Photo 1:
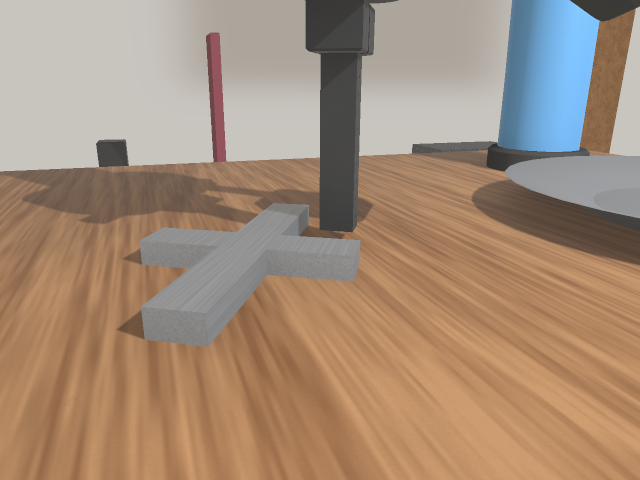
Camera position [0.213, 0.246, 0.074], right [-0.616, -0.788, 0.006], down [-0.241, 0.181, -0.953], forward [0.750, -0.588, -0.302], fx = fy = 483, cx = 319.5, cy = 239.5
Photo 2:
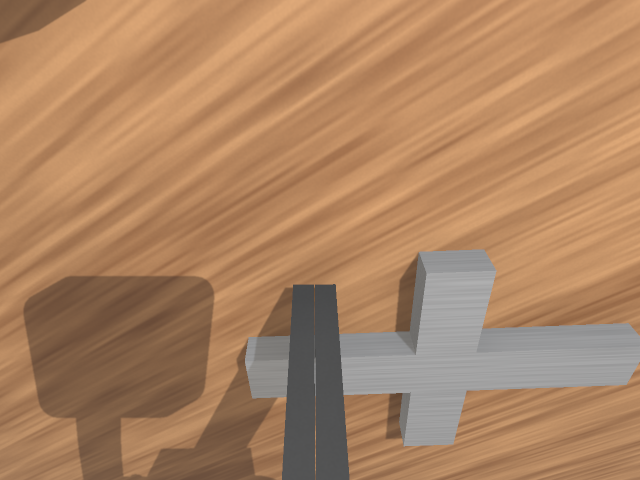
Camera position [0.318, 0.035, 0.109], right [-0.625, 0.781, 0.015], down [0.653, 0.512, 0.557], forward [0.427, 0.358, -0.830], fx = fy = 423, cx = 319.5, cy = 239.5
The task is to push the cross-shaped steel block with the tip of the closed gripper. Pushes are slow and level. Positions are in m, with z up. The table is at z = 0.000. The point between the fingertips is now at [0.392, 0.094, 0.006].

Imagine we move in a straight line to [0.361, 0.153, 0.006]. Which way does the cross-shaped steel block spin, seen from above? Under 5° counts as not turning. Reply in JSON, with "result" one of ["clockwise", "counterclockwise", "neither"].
{"result": "clockwise"}

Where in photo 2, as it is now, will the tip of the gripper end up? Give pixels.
[502, 331]

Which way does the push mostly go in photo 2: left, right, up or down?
right

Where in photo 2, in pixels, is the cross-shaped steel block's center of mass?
[438, 361]

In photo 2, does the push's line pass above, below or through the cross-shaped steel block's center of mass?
Above it

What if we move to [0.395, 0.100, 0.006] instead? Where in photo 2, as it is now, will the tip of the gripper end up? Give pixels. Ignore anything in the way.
[321, 319]

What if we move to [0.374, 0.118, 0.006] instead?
[406, 306]
